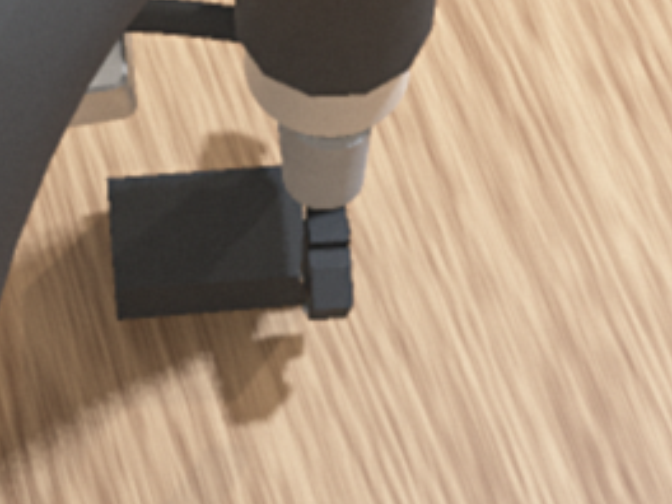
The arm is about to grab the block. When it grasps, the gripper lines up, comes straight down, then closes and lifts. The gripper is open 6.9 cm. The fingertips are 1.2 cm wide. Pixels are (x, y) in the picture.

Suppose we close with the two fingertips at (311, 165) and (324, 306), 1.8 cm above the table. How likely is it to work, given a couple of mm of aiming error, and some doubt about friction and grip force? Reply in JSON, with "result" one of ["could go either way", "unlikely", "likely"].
{"result": "could go either way"}
